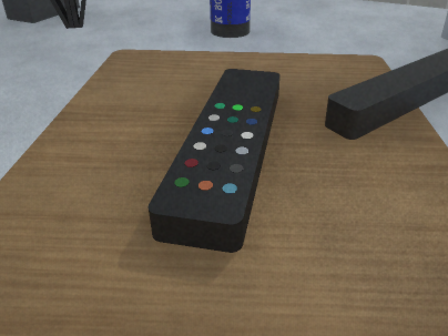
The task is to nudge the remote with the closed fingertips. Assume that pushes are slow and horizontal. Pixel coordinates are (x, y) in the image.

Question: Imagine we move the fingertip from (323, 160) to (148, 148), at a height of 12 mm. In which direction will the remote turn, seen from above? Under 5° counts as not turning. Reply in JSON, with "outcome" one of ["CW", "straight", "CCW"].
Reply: {"outcome": "CW"}
